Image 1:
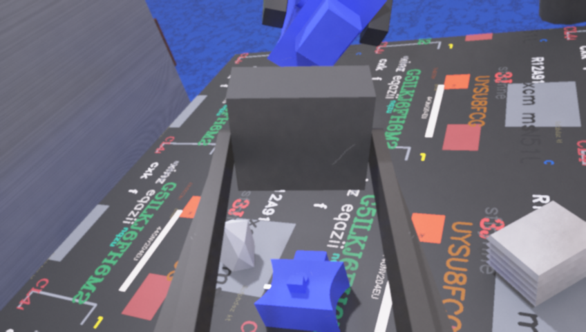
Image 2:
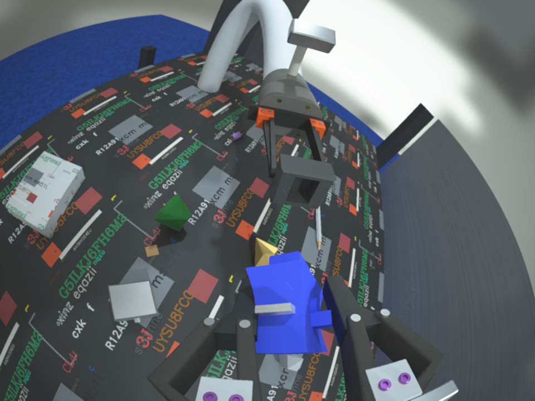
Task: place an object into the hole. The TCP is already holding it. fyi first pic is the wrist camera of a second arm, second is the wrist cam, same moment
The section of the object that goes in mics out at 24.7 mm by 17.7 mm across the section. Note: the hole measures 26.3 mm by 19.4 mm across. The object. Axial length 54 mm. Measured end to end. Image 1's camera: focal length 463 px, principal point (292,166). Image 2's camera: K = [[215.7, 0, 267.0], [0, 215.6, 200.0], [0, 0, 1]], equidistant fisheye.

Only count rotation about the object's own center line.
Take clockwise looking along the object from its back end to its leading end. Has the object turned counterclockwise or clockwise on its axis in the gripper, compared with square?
Counterclockwise
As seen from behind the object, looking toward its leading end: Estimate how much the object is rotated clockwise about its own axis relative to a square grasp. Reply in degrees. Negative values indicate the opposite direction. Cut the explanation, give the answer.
-23
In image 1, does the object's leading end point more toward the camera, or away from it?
Toward
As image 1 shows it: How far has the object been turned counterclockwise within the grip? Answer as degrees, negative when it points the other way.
-23
